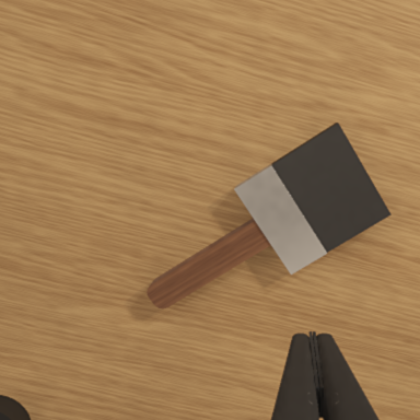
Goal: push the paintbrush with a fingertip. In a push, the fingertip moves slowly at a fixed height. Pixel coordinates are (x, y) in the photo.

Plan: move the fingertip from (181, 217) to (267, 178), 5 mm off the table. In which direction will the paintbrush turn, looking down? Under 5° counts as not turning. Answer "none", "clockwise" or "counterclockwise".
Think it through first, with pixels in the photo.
In the photo, it goes mostly right.
The center of mass is at (278, 221).
The push's line passes above the center of mass.
Pushing right, above the center of mass, turns it clockwise.
Answer: clockwise
